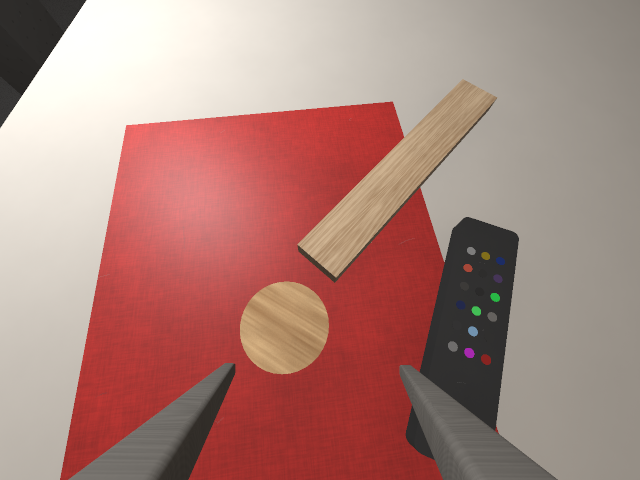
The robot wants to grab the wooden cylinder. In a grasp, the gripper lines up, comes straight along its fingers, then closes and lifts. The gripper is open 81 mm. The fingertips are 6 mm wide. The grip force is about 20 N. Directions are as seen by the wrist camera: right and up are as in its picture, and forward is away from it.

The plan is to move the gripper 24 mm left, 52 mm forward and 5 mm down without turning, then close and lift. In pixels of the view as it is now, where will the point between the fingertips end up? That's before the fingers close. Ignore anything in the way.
(283, 339)

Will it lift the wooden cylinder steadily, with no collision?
No
